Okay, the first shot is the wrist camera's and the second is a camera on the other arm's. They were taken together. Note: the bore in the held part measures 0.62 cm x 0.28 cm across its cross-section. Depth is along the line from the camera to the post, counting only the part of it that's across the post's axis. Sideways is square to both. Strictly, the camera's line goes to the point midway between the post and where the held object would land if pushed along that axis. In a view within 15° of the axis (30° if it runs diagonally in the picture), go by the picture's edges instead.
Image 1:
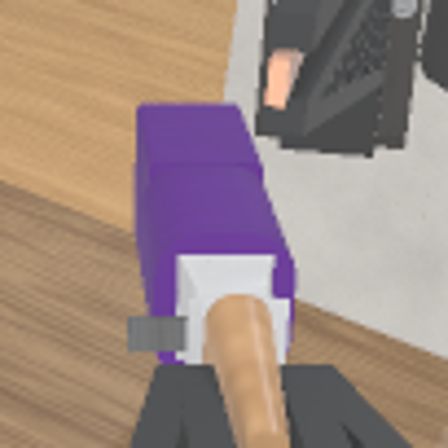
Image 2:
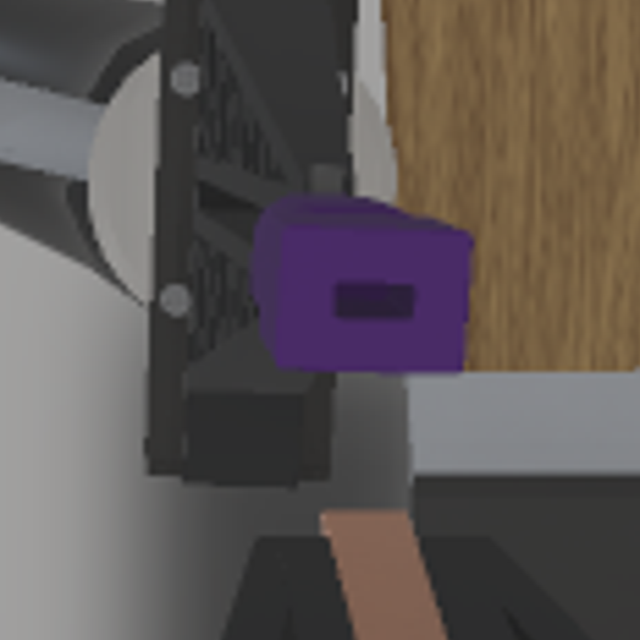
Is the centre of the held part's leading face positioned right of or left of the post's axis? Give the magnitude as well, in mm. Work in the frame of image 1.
Left, 5.5 mm
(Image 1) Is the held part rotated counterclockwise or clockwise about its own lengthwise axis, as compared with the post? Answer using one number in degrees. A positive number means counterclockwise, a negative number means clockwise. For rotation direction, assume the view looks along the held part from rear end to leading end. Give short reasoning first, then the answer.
Across its leading end, its midline runs from (134, 167) to (236, 167)
Matched to the post, that would run from (134, 166) to (236, 168)
So it's rolled about 2° counterclockwise
Final answer: 2
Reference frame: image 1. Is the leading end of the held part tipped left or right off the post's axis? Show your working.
Leading end at (185, 167)
50 mm back along its center line: (238, 362)
If it were straight, that would be at (96, 343)
The difference has a component of 136.3 px right
At about 12.24 px/mm, that's 136.3 / 12.24 = 11.1 mm
Its rear end leans asin(11.1 / 50) = 13° that way, so its leading end points left
Final answer: Left
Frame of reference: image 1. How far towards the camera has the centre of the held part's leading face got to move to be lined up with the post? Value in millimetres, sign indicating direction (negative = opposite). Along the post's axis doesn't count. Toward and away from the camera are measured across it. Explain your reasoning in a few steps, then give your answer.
Image 1: leading end at (185, 167), post at (277, 83)
Image 2: leading end at (374, 301), post at (364, 528)
Let g be the gap along the axis, d the offset away from image 1's camera, and s the offset to the right in image 1
s ≈ -5.5 mm
In image 1 it looks 11.7 mm out along the axis: 0.26 g + 0.96 d + 0.05 s = 11.7
In image 2 it looks 16.4 mm out along the axis: 0.43 g + 0.04 d - 0.9 s = 16.4
Solving: g = 26.1 mm, d = 5.4 mm
Final answer: 5.4
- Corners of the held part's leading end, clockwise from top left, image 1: (136, 102), (240, 102), (233, 230), (132, 230)
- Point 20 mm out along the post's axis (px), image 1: (259, 128)
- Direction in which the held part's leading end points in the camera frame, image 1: [0.01, -0.44, 0.90]
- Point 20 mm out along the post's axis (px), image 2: (334, 416)
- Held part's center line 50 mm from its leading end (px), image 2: (317, 253)
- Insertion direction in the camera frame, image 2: [0.00, 0.45, -0.90]
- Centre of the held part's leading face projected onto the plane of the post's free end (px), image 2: (420, 431)
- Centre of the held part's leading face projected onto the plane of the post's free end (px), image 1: (217, 104)
